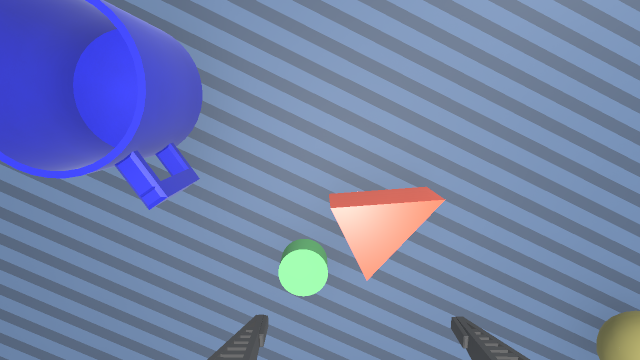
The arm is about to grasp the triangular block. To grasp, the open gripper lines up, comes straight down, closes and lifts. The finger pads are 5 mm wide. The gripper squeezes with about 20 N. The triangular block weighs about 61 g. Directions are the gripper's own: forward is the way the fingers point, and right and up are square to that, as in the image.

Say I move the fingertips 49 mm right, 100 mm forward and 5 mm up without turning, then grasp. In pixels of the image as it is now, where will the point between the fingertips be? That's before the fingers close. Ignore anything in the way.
(418, 236)

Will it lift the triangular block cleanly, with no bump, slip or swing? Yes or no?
No
